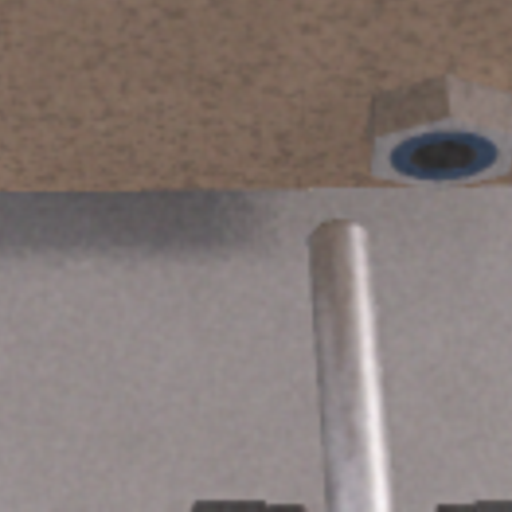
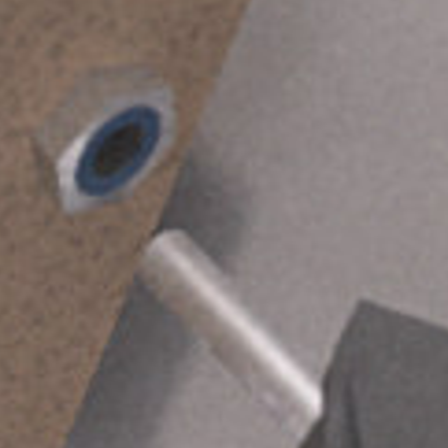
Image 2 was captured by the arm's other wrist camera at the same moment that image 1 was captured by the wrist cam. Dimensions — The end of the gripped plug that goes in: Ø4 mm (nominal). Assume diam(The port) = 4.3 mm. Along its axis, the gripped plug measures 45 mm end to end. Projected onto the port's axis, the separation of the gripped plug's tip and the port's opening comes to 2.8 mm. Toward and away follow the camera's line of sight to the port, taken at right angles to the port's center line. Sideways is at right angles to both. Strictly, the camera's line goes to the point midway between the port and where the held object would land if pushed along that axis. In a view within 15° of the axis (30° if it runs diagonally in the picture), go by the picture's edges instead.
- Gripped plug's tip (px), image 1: (337, 228)
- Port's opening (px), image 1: (443, 155)
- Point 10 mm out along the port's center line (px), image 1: (459, 315)
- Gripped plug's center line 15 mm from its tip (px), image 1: (358, 479)
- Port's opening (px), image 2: (118, 150)
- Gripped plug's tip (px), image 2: (156, 249)
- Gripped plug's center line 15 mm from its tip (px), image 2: (304, 400)
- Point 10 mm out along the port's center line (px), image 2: (216, 247)
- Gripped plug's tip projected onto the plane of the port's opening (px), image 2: (131, 223)
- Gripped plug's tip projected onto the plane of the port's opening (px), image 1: (335, 186)

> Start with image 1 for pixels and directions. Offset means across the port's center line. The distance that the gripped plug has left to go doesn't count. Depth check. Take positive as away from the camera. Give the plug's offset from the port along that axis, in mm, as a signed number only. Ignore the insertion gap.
+3.6

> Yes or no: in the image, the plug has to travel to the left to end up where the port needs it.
No

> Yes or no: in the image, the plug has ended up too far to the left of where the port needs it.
Yes
